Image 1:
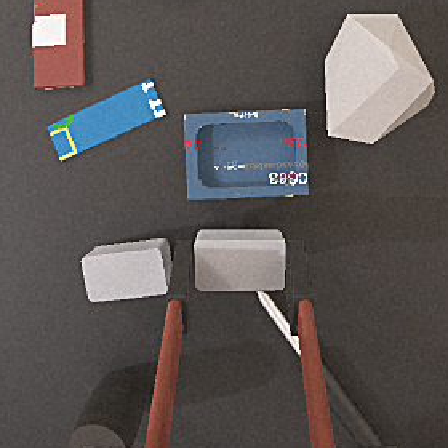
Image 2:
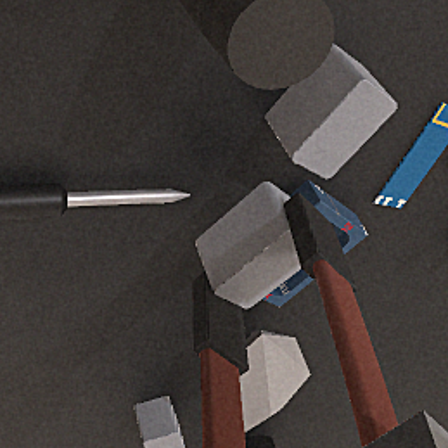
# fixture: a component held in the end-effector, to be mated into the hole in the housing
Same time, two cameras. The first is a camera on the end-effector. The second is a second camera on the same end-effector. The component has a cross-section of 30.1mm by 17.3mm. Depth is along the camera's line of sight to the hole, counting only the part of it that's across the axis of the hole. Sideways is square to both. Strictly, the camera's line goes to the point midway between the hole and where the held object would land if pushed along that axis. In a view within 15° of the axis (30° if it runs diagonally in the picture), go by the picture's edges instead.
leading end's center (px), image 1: (239, 252)
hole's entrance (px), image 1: (246, 154)
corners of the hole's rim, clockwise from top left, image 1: (195, 124), (294, 120), (297, 184), (198, 188)
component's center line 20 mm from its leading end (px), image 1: (240, 265)
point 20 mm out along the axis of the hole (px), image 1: (247, 157)
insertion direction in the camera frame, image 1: [-0.01, 0.01, 1.00]
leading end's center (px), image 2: (245, 222)
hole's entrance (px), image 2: (299, 259)
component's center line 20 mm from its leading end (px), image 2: (268, 271)
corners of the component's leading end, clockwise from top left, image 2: (192, 242), (265, 178), (298, 203), (228, 261)
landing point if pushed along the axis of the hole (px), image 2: (242, 215)
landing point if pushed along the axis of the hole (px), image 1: (239, 251)
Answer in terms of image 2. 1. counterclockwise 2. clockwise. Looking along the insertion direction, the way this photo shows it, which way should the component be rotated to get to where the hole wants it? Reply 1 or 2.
1
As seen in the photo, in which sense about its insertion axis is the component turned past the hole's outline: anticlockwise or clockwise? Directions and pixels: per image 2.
clockwise
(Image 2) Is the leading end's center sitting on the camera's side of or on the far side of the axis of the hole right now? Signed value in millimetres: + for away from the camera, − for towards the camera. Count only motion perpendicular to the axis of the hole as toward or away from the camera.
-34.1
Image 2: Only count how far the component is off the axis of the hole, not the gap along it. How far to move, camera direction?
34.1 mm away from the camera.
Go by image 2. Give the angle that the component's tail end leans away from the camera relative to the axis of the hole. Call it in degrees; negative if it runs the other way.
0
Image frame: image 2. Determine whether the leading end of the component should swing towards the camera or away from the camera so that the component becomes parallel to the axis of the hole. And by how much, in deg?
0°
